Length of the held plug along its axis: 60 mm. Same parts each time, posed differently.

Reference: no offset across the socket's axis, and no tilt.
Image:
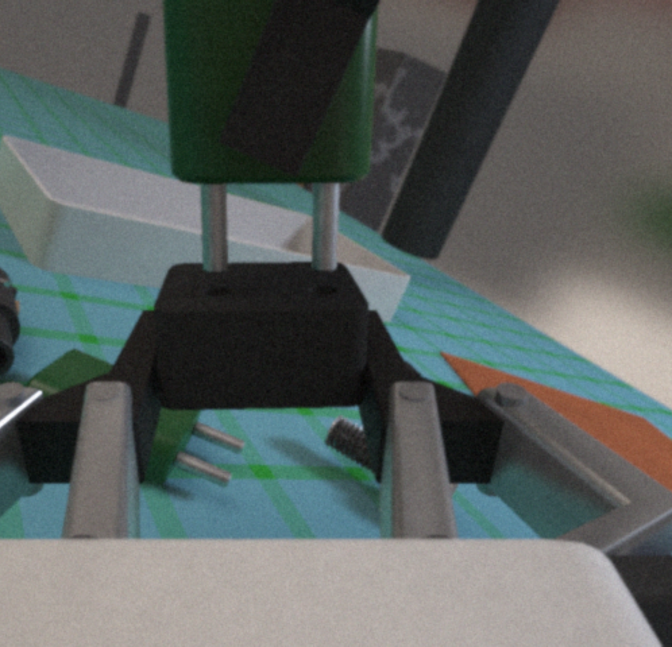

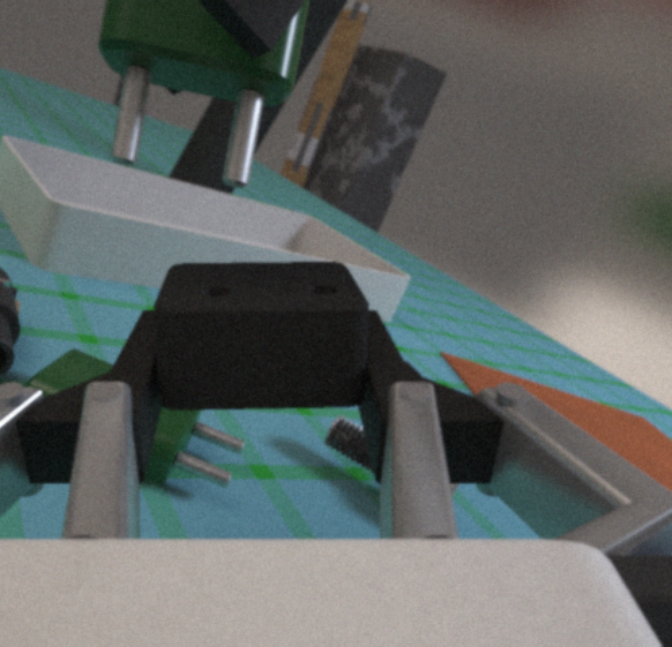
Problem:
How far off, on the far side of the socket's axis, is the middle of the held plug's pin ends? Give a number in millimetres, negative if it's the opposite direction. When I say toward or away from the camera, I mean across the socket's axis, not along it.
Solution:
1.7
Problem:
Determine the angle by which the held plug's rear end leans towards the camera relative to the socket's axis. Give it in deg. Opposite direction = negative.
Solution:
-18.2
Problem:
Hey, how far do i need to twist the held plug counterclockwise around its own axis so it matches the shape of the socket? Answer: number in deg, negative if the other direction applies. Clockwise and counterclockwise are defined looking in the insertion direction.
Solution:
-1.0

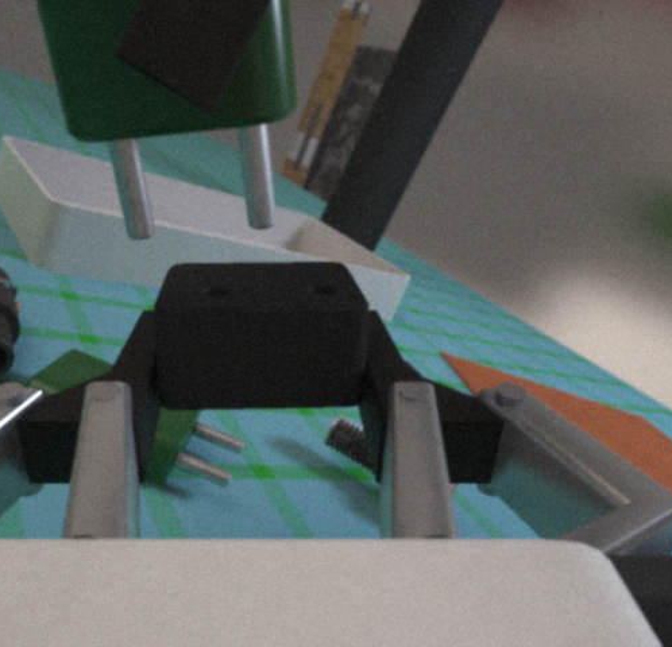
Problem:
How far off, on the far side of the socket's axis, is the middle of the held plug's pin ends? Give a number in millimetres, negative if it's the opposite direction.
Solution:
-10.6
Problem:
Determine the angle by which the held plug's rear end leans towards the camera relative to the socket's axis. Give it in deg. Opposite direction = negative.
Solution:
6.4
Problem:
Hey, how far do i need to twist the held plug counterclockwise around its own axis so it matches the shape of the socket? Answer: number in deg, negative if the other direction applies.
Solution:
5.9

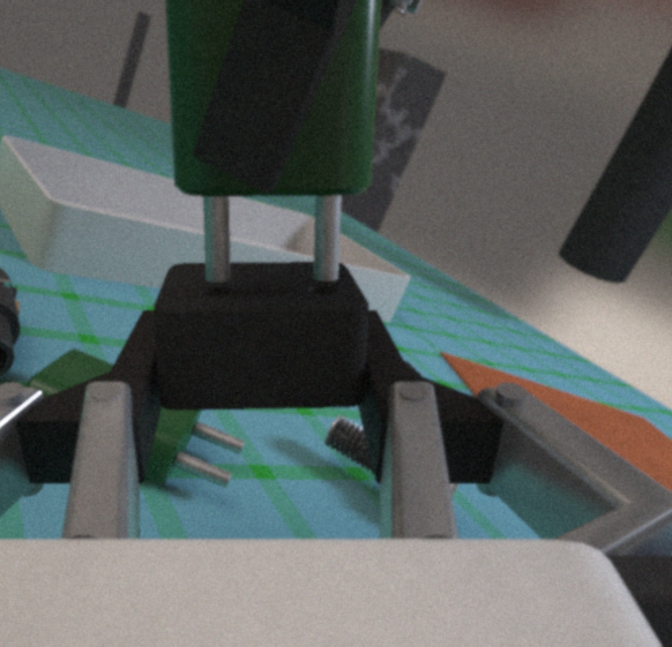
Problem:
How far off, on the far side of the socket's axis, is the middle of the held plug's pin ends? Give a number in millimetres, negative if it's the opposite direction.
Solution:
0.2
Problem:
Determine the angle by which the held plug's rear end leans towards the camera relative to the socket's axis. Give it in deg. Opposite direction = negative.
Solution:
-0.1
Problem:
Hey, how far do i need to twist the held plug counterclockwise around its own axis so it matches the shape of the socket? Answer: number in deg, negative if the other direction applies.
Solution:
0.0

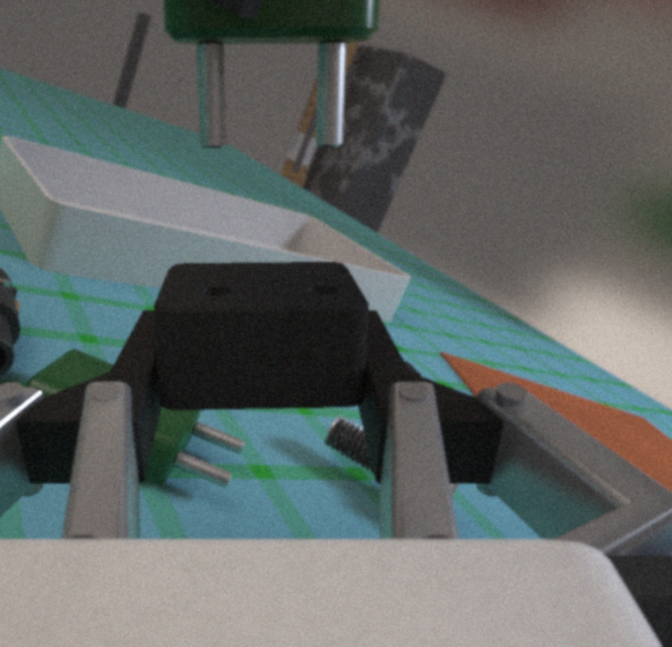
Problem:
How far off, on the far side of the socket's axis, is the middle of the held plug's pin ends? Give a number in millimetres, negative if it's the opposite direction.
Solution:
0.0
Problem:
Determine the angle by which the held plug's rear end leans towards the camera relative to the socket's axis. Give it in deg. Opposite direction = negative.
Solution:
0.2
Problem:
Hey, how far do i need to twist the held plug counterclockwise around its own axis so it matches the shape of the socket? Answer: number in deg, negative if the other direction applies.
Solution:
0.0

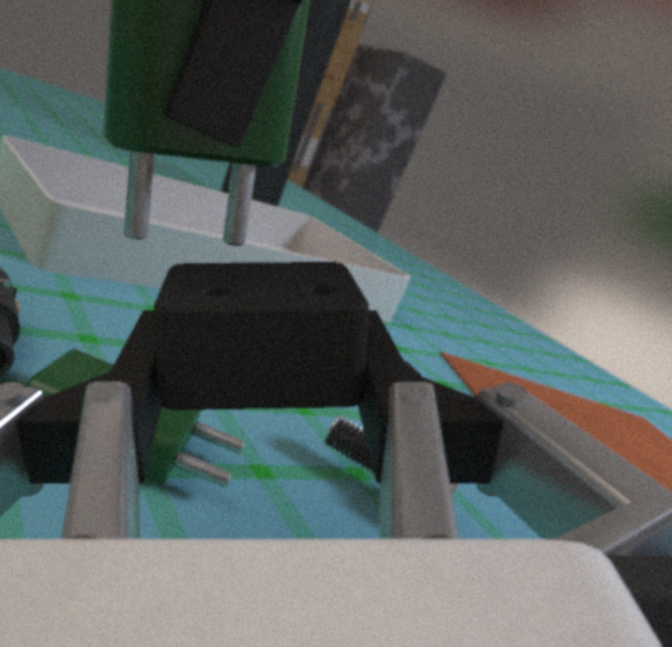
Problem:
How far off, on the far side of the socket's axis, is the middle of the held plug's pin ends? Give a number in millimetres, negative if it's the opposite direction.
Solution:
11.0
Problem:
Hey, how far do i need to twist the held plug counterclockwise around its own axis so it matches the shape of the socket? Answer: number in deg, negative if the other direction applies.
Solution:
-17.6
